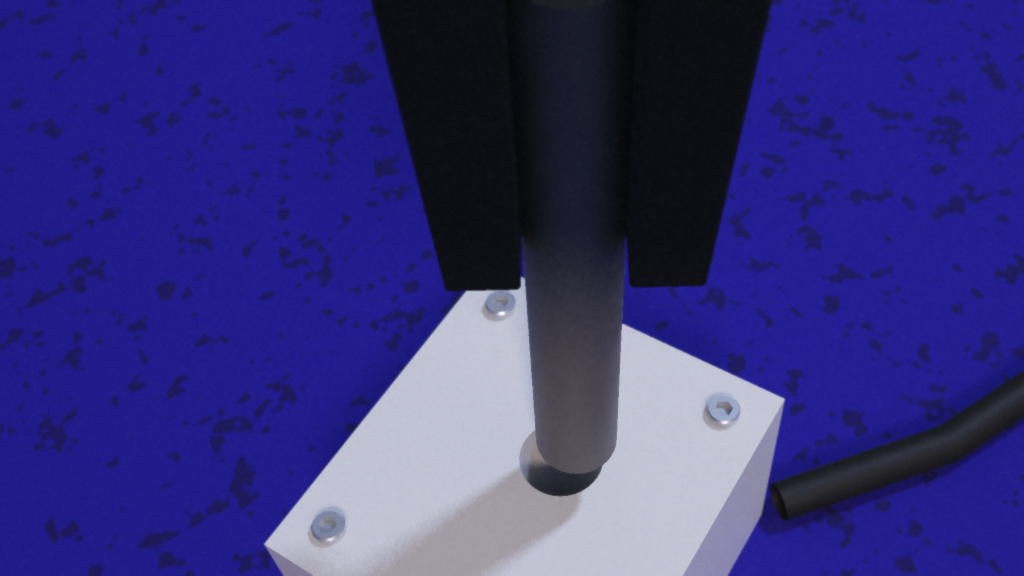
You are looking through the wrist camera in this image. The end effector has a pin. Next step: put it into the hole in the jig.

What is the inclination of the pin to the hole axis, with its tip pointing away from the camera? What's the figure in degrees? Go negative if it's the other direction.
0
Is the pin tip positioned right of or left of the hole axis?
right
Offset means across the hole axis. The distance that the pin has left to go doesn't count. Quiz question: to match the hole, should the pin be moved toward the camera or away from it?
Away from it
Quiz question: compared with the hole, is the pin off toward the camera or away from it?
Toward it
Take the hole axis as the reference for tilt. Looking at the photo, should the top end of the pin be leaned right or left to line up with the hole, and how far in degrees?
Left, 2°
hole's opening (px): [561, 457]
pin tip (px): [576, 437]
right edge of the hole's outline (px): [603, 454]
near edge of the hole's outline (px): [564, 496]
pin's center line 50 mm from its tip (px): [572, 121]
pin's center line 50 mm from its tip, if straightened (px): [550, 122]
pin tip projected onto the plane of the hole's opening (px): [579, 471]
